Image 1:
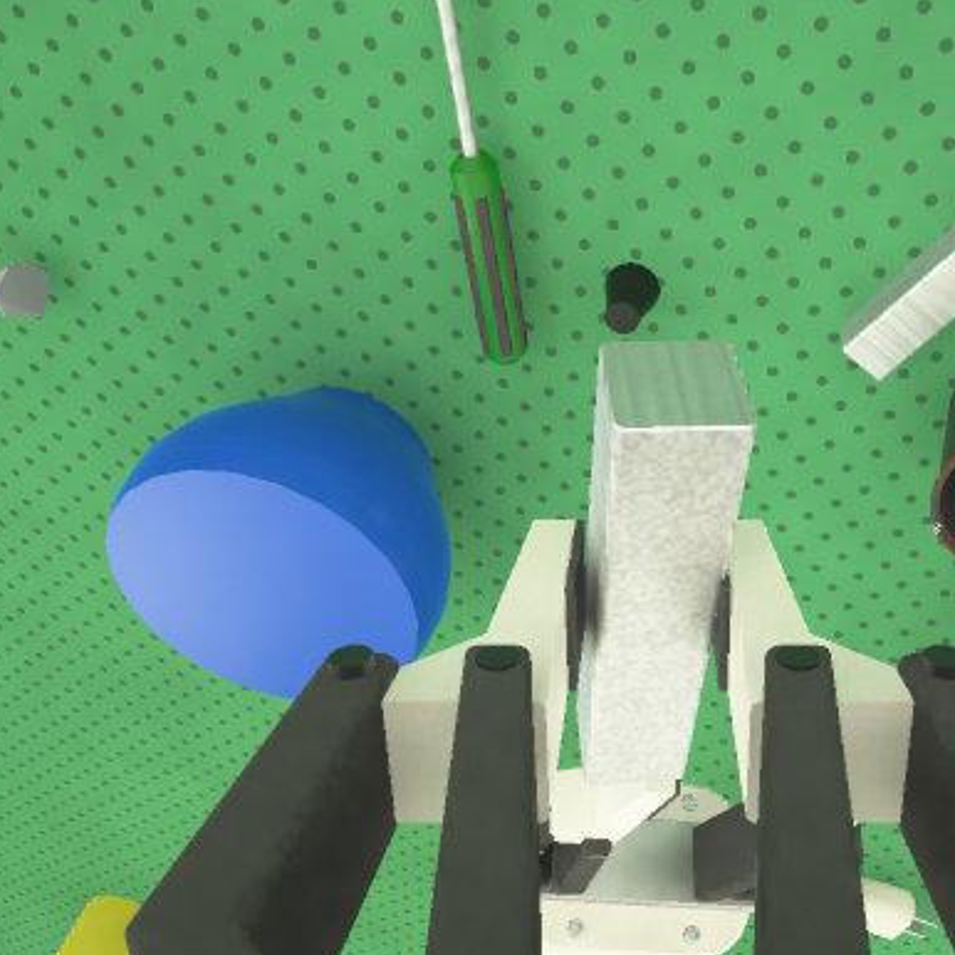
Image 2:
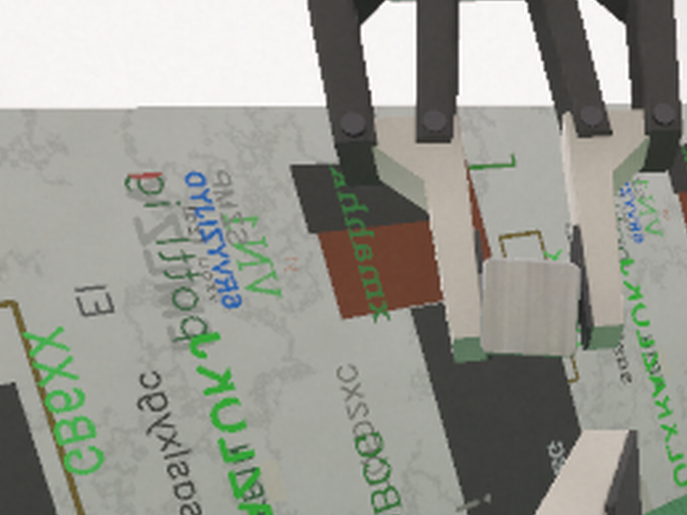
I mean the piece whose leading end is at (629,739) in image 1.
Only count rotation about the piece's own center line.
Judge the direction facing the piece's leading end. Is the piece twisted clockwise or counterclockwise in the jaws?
clockwise

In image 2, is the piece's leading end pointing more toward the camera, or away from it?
toward

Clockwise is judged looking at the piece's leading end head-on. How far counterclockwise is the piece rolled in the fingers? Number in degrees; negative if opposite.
-8
